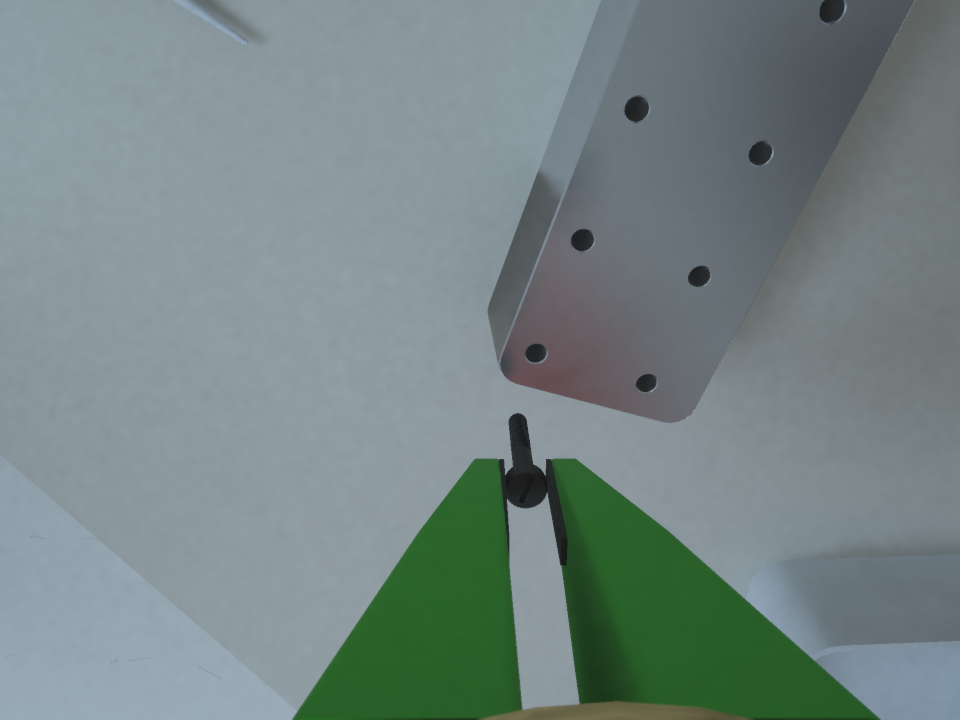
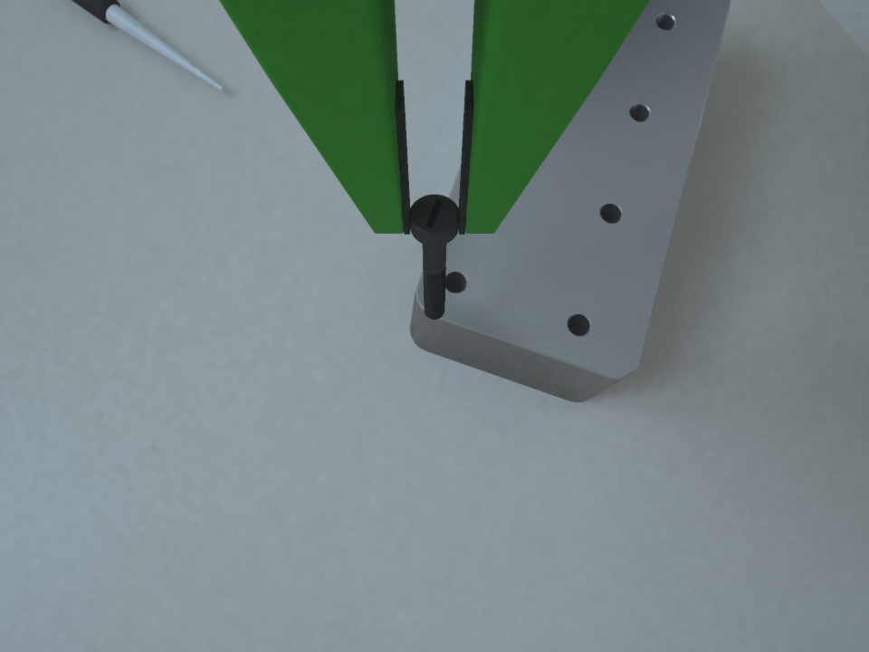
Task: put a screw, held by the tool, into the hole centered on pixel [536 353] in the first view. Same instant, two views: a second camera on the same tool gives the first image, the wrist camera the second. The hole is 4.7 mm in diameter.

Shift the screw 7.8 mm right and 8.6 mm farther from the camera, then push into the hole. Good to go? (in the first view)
No. That move goes the wrong way. Swing the screw's back end 11° farther from the camera, pivoting on its tip. Move the screw 7.8 mm right and 8.6 mm closer to the camera. Then push it straight in.
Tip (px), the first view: (517, 421)
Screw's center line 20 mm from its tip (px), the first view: (522, 461)
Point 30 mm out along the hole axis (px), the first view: (558, 426)
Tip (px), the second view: (434, 310)
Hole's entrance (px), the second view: (455, 281)
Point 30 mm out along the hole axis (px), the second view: (474, 220)
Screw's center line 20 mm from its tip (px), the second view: (434, 254)
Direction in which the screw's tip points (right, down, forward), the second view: [0.00, 0.44, 0.90]
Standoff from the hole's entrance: 11.5 mm
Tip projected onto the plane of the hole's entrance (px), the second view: (430, 327)
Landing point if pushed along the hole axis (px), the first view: (511, 394)
